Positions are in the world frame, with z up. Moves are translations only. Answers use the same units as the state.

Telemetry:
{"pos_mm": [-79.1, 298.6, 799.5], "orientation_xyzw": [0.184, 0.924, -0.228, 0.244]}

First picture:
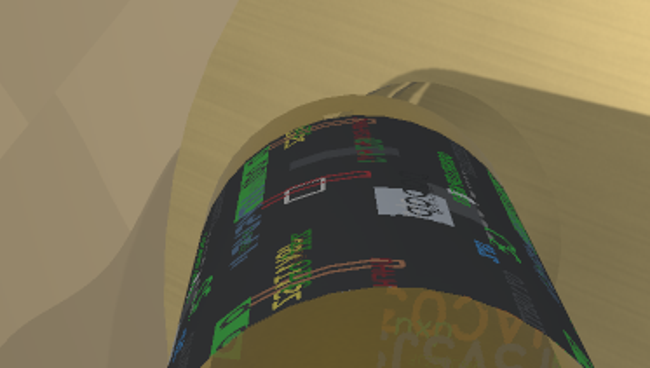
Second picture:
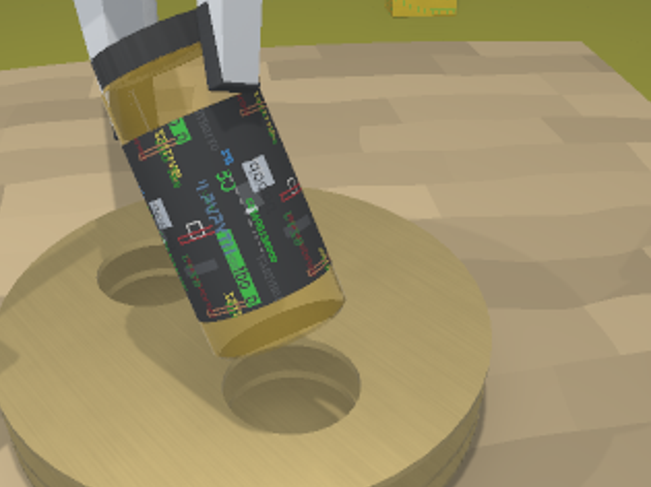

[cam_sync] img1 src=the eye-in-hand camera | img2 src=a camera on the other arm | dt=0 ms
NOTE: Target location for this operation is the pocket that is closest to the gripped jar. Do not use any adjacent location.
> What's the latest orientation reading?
[0.184, 0.924, -0.228, 0.244]
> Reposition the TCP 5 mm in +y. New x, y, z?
[-79.1, 303.6, 799.5]
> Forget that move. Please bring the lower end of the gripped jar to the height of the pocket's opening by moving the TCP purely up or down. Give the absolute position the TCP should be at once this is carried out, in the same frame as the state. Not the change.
[-79.1, 298.6, 768.1]
